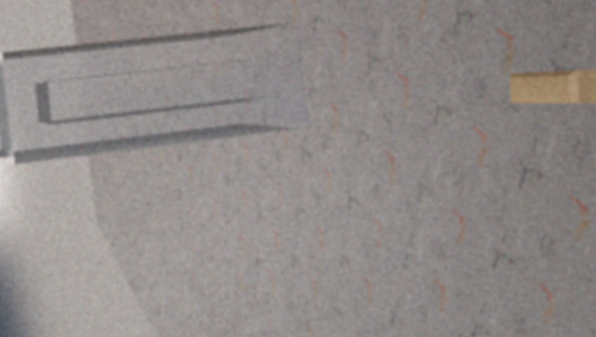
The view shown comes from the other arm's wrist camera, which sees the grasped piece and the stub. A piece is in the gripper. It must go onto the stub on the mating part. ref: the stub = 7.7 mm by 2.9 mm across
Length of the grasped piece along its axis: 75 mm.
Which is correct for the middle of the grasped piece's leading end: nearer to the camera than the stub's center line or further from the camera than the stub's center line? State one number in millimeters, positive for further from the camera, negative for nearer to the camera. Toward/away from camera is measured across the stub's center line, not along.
0.1

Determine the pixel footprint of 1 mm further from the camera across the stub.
8.7

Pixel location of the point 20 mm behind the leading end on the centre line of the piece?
(45, 102)

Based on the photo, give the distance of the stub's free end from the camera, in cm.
8.2 cm

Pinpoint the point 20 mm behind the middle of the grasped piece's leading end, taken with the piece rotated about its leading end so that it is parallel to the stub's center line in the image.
(44, 81)

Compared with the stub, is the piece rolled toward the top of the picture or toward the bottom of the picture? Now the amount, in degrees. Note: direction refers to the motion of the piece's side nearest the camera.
0°

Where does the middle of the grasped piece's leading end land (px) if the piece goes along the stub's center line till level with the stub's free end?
(537, 72)

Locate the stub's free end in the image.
(538, 87)

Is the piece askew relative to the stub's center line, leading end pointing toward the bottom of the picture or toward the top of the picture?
up

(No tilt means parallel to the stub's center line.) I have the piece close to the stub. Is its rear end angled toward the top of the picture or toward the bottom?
Bottom

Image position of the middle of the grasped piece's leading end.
(267, 77)

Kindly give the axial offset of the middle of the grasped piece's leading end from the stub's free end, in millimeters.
26.8 mm

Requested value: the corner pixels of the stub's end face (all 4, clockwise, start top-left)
(510, 78), (568, 75), (569, 98), (510, 98)
